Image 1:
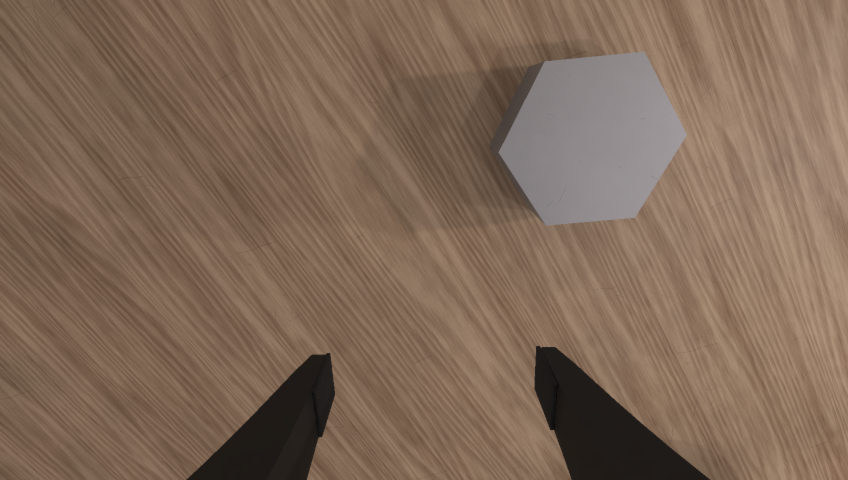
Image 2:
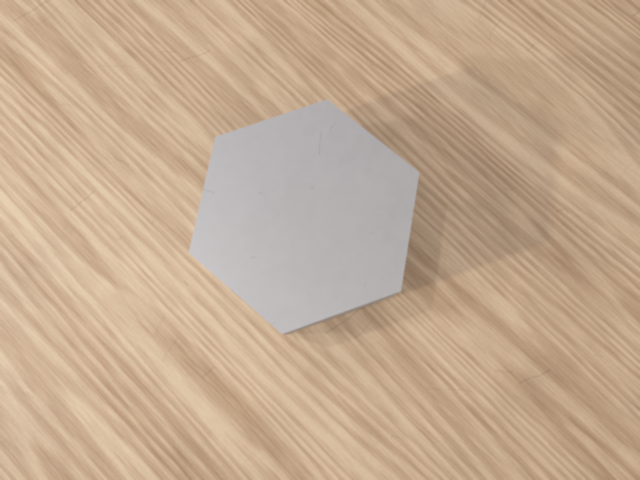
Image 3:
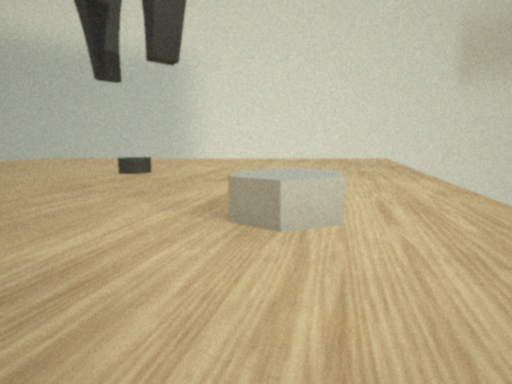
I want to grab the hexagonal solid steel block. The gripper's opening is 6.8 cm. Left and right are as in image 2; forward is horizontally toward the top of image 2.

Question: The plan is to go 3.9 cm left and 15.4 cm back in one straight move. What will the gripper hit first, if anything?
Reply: Nothing
